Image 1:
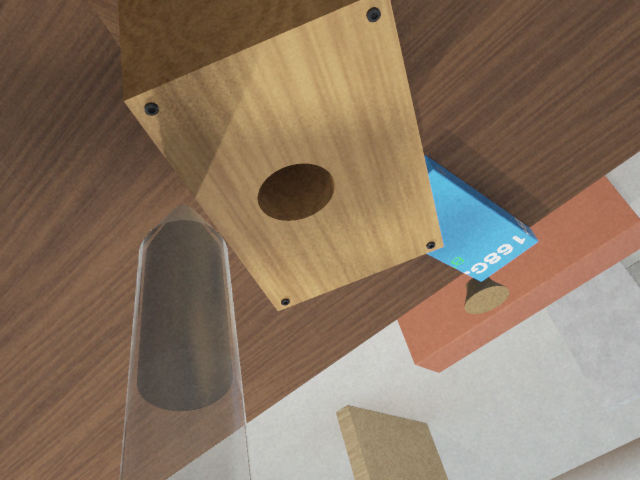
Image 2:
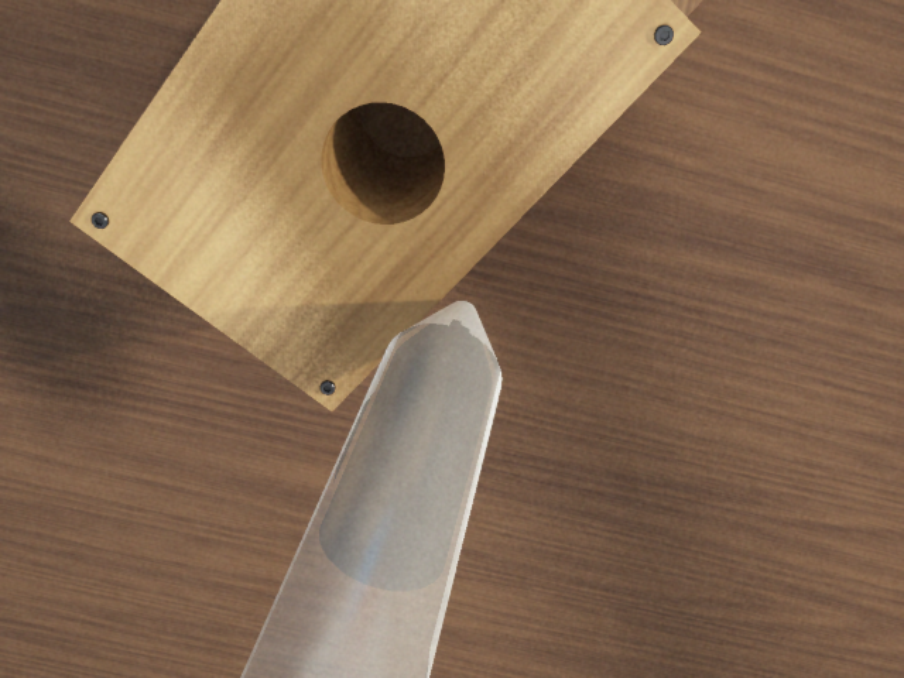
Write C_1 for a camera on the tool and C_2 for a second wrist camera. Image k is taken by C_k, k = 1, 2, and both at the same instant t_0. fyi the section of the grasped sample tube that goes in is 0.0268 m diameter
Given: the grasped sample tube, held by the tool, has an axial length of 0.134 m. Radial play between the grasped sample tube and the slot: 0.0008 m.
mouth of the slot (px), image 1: (296, 193)
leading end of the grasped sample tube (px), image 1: (183, 212)
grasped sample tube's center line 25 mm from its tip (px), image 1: (184, 257)
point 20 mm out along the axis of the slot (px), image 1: (309, 234)
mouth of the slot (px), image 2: (383, 165)
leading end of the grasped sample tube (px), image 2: (463, 312)
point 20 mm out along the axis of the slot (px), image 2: (371, 192)
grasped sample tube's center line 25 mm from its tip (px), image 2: (441, 375)
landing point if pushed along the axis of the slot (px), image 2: (463, 308)
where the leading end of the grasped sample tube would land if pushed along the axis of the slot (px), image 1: (182, 207)

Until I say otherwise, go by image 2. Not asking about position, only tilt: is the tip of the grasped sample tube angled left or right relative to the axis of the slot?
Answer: right

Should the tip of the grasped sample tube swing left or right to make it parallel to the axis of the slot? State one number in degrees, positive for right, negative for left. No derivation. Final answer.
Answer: -7.2

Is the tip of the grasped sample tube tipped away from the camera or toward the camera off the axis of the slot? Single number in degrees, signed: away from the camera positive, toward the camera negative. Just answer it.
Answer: -10.9

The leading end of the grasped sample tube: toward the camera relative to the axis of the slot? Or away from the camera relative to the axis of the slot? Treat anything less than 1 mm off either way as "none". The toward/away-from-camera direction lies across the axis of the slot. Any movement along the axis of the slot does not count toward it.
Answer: away

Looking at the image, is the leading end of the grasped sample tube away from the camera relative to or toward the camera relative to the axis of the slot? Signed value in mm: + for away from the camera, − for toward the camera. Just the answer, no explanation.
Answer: 31
